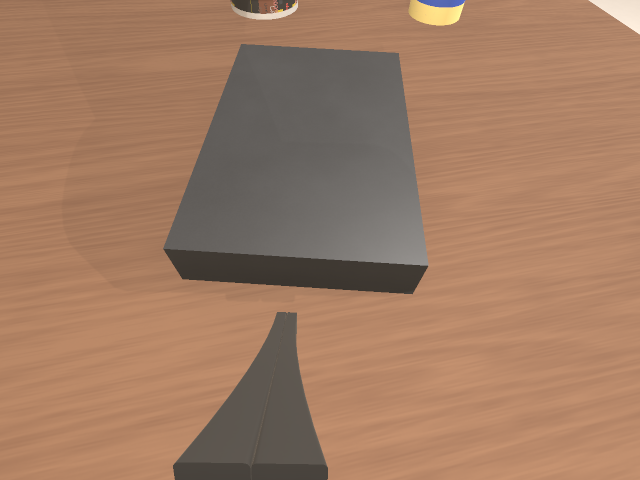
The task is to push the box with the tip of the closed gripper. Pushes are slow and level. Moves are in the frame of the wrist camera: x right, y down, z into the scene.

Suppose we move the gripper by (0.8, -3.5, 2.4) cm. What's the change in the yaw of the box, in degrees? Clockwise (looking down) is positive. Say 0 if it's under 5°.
0

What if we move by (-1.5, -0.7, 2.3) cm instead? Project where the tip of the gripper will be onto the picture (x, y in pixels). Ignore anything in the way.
(258, 292)

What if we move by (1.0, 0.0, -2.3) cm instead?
(312, 338)
